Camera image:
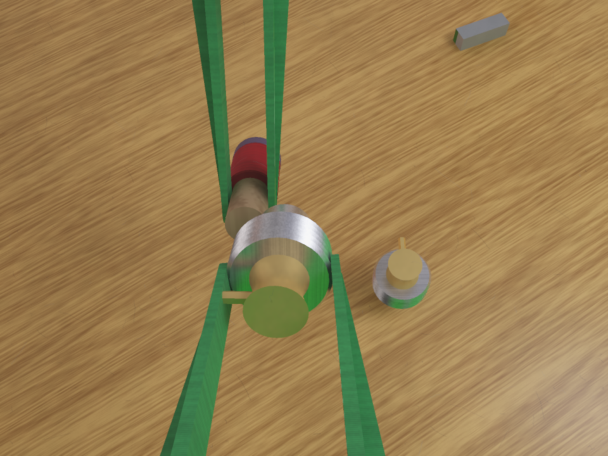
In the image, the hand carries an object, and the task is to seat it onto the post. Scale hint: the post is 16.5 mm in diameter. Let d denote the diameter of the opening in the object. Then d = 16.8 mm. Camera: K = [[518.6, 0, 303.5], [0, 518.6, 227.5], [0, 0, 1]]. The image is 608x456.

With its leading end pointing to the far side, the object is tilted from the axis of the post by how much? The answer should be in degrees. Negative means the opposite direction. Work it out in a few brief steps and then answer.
Leading end at [285, 228]
30 mm back along its center line: [279, 273]
If it were straight, that would be at [282, 275]
The difference has a component of 1.7 px to the near side
At about 2.5 px/mm, that's 1.7 / 2.5 = 0.7 mm
Its back end leans asin(0.7 / 30) = 1° that way, so its leading end points to the far side
Answer: 1

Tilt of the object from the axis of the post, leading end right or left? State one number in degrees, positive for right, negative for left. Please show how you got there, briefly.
Leading end at [285, 228]
30 mm back along its center line: [279, 273]
If it were straight, that would be at [282, 275]
The difference has a component of 2.9 px left
At about 3.08 px/mm, that's 2.9 / 3.08 = 0.9 mm
Its back end leans asin(0.9 / 30) = 2° that way, so its leading end points right
Answer: 2

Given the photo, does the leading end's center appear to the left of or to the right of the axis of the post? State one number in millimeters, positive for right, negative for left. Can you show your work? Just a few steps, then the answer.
Leading end at [285, 228], post at [245, 225]
Gap along the axis ≈ 9.0 mm
Pushed straight on, it lands at [285, 216]
Its miss has a component of 38.6 px right
Scale that way ≈ 2.56 px/mm
Offset = 38.6 / 2.56 = 15.1 mm
Answer: 15.1

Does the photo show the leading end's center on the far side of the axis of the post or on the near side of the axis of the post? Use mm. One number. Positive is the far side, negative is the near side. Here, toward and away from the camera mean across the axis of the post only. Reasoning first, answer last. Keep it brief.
Leading end at [285, 228], post at [245, 225]
Gap along the axis ≈ 9.0 mm
Pushed straight on, it lands at [285, 216]
Its miss has a component of 13.4 px to the near side
Scale that way ≈ 2.2 px/mm
Offset = 13.4 / 2.2 = 6.1 mm
Answer: -6.1

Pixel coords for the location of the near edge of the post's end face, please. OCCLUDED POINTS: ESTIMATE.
[247, 206]

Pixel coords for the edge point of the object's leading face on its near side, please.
[288, 204]

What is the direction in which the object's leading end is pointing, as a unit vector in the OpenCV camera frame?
[0.02, -0.49, 0.87]

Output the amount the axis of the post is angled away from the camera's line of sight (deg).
31

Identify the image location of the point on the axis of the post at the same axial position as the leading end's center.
[243, 237]
